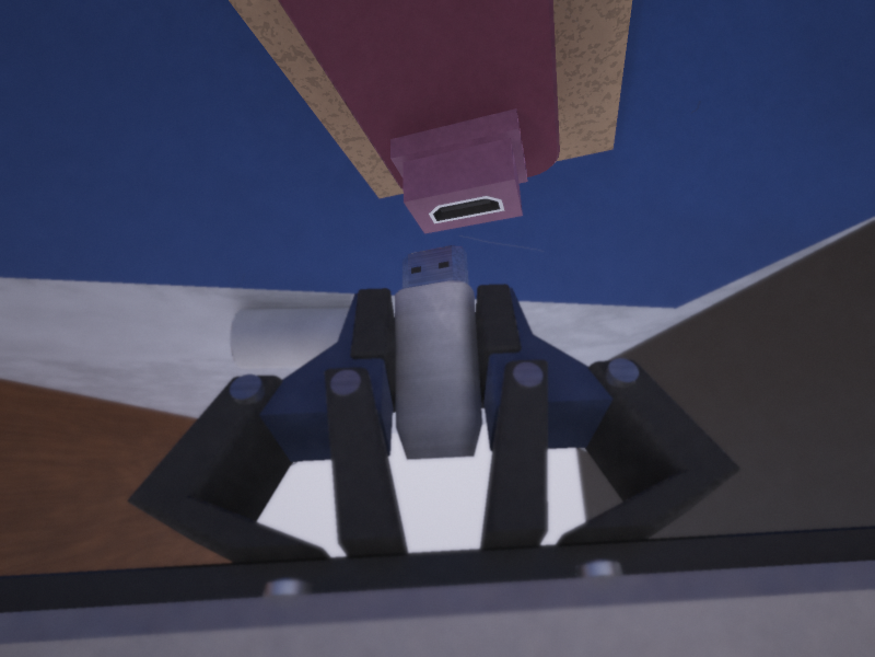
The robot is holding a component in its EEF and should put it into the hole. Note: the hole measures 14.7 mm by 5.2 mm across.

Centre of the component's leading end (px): (432, 253)
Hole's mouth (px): (465, 209)
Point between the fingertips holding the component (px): (435, 320)
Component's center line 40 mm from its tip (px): (439, 444)
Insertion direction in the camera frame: [-0.05, -0.95, 0.30]
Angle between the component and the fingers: 23°
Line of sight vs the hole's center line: 58°
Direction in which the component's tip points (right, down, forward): [-0.05, -0.95, 0.30]
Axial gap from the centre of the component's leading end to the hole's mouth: 10 mm
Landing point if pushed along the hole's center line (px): (431, 214)
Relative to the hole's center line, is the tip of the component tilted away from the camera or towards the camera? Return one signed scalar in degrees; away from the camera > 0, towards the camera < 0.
0
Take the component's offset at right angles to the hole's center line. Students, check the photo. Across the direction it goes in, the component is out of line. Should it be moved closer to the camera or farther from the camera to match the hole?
Closer
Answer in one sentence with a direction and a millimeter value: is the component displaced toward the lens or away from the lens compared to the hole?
It is displaced 2 mm away from the lens.
